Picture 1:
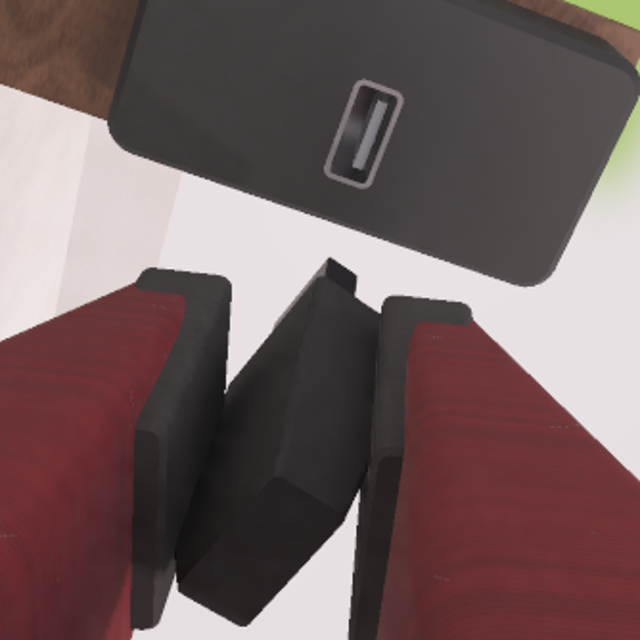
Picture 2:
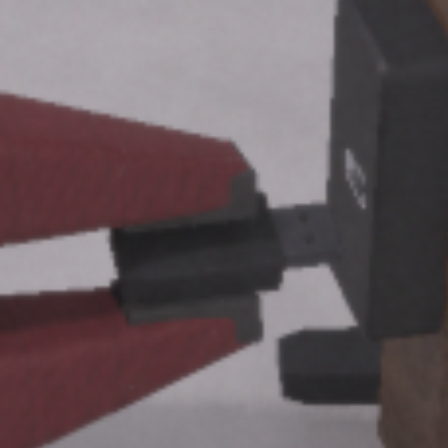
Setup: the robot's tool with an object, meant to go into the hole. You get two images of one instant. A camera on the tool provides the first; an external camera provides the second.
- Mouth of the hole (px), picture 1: (363, 135)
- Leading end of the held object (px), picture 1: (315, 299)
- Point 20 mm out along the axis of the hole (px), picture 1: (354, 192)
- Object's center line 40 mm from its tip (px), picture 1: (263, 535)
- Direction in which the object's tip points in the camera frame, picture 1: [-0.01, -0.33, 0.95]
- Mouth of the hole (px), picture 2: (355, 178)
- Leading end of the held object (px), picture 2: (335, 232)
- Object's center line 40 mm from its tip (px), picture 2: (127, 257)
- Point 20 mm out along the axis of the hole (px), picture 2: (255, 190)
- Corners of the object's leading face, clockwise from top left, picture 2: (329, 200), (343, 248), (341, 264), (326, 216)
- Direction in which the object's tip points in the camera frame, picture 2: [0.98, -0.14, 0.13]
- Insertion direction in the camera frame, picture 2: [0.98, -0.14, 0.14]
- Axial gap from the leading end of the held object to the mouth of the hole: 9.4 mm
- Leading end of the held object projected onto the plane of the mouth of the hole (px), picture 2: (383, 226)
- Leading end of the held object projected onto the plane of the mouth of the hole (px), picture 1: (322, 266)
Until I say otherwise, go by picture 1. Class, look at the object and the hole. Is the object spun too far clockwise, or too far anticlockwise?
clockwise
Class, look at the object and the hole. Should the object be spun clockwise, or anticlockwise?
anticlockwise
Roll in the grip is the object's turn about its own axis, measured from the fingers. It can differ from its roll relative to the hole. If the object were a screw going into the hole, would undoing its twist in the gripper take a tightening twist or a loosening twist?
It would take a loosening twist of 31 degrees.
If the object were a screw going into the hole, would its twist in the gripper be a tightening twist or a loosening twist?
It would be a tightening twist of 31 degrees.
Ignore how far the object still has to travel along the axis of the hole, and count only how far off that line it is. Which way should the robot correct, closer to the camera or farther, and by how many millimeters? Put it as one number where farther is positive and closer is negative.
-19.4 mm
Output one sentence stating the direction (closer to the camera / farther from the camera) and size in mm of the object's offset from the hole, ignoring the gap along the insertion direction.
The object is 19.4 mm farther from the camera.
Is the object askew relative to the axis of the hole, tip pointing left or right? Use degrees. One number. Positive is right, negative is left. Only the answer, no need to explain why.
0
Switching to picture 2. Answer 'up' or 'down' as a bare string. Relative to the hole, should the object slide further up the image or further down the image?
up
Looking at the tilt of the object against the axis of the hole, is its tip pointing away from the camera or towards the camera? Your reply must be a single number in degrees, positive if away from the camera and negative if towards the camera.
-1
